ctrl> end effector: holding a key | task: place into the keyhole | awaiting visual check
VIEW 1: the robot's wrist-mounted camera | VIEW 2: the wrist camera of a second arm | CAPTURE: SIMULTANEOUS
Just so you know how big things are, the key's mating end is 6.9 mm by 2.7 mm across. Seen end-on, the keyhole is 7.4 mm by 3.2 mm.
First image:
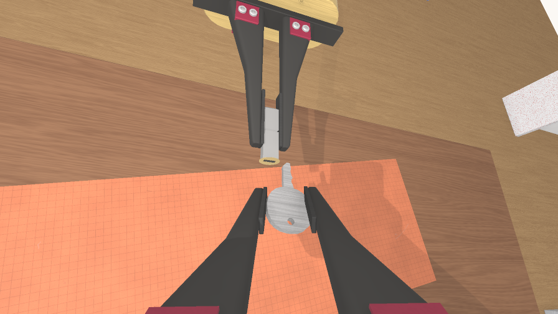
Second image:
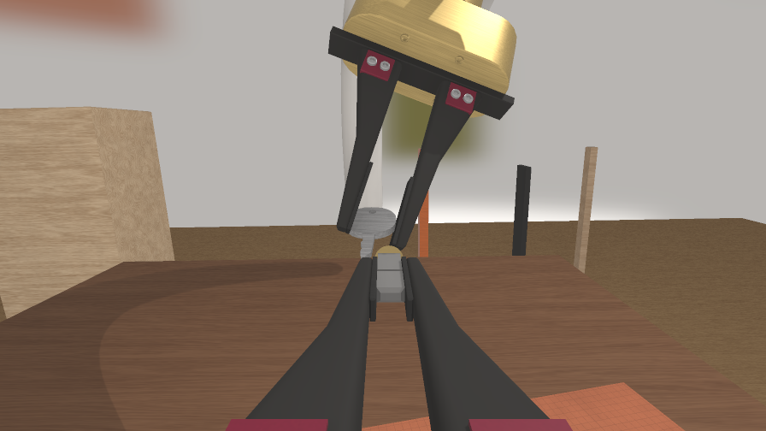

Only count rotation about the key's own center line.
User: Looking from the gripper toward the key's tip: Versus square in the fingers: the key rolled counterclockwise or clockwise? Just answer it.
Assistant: Clockwise
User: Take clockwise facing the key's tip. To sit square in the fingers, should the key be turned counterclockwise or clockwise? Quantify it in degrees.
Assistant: 20° clockwise
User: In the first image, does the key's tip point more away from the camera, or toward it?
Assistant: Away
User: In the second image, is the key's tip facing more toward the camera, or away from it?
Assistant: Toward
